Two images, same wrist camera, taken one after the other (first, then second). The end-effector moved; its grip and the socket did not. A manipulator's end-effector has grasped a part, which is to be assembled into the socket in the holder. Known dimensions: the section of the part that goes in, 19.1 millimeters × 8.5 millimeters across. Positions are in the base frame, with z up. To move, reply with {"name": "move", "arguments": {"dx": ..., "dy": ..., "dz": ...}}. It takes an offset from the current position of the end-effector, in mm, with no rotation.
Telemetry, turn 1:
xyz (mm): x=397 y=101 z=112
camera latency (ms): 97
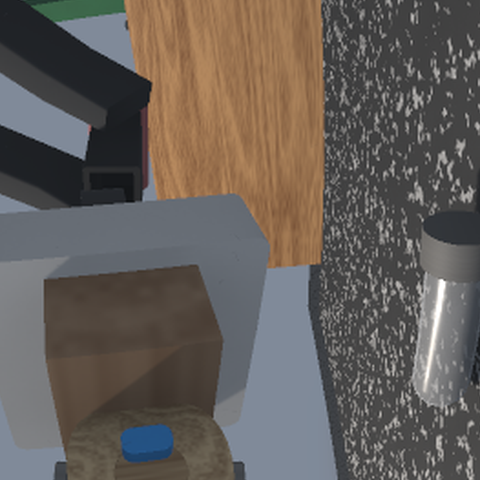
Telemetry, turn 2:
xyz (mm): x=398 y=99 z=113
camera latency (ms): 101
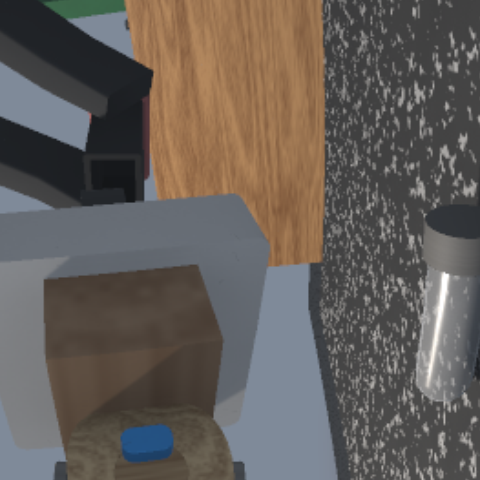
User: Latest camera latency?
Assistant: 101 ms
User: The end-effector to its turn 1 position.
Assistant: {"name": "move", "arguments": {"dx": -1, "dy": 2, "dz": -1}}
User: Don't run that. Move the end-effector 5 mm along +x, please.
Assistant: {"name": "move", "arguments": {"dx": 5, "dy": 0, "dz": 0}}
